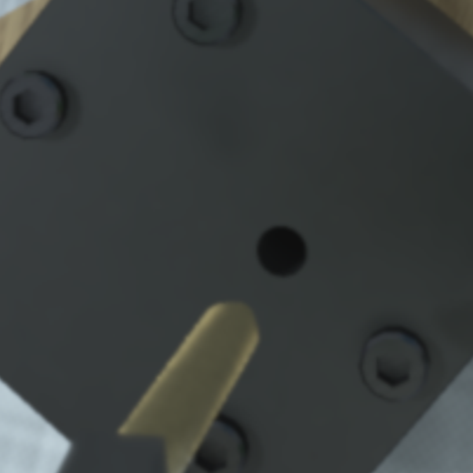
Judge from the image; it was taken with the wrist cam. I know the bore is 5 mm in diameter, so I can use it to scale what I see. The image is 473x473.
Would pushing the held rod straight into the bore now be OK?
Yes. It's lined up and straight, so slide it straight in.
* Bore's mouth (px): (281, 251)
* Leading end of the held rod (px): (237, 319)
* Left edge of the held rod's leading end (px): (221, 318)
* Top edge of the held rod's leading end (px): (237, 302)
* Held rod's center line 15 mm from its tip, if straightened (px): (184, 400)
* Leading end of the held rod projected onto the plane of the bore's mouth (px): (281, 251)
